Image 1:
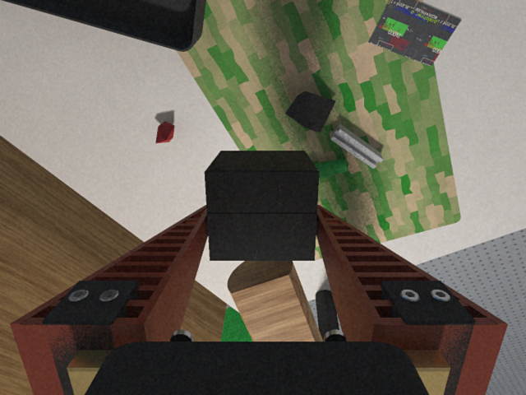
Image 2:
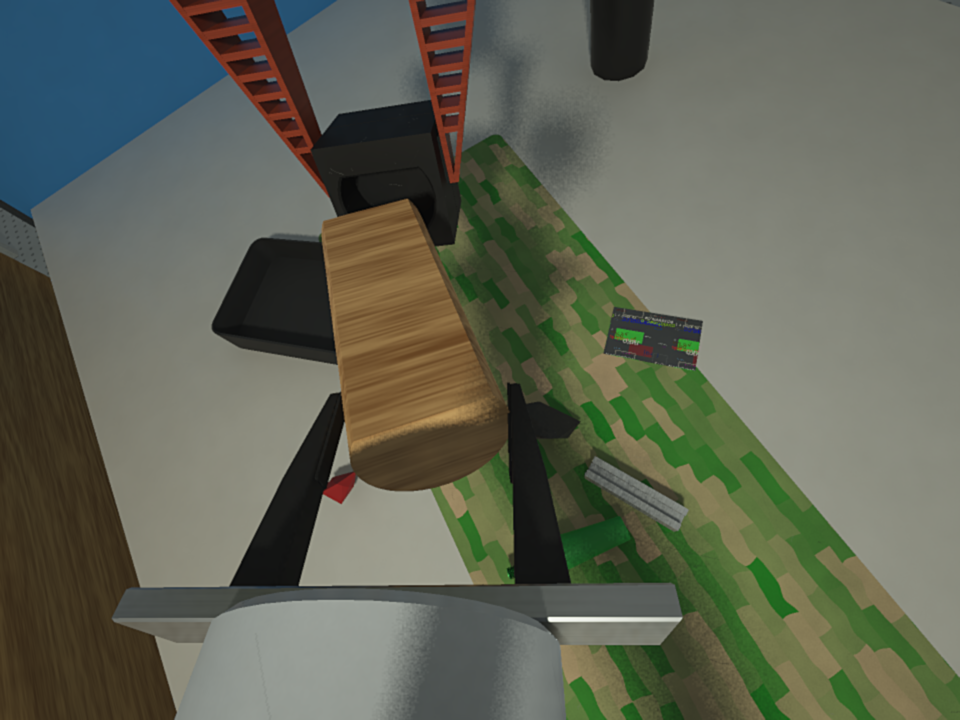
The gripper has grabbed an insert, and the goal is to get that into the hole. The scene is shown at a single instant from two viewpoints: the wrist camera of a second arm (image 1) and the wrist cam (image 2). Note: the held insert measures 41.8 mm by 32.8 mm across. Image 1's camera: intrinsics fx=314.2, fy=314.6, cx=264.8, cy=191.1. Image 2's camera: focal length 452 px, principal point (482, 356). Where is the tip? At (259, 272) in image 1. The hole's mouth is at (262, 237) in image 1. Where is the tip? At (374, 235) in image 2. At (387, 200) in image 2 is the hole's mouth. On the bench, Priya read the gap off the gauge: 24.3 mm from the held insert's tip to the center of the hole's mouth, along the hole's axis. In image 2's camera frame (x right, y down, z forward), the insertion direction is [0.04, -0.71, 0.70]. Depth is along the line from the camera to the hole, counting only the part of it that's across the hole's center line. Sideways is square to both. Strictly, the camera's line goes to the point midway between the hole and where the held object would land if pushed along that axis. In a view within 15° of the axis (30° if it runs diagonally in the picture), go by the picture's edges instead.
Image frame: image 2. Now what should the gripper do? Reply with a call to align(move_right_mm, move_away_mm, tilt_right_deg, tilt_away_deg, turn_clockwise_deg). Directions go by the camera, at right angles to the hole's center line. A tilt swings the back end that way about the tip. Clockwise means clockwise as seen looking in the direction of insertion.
align(-0.4, -3.7, -17, 10, -2)
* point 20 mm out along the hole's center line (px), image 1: (262, 268)
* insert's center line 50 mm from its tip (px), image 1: (286, 333)
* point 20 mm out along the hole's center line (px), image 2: (378, 223)
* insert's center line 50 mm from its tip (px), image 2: (395, 308)
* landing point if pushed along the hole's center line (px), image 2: (385, 207)
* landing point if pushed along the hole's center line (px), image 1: (259, 235)
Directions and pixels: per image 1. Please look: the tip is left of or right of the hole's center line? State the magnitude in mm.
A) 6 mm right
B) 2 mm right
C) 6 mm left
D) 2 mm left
D
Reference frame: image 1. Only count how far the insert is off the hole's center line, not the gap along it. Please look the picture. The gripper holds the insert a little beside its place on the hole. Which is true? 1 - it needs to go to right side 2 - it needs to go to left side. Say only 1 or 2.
1
